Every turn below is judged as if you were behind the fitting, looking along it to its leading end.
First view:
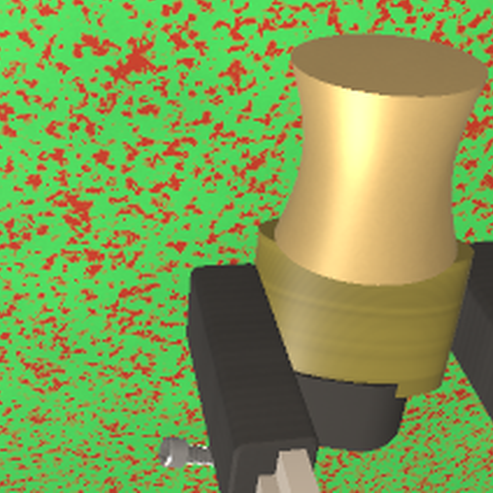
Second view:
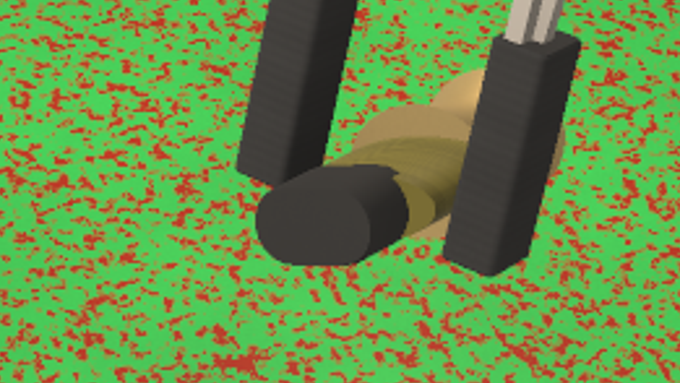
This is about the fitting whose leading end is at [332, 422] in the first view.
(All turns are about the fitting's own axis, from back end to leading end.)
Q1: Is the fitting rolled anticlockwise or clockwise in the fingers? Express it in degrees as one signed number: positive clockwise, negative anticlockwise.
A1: 22
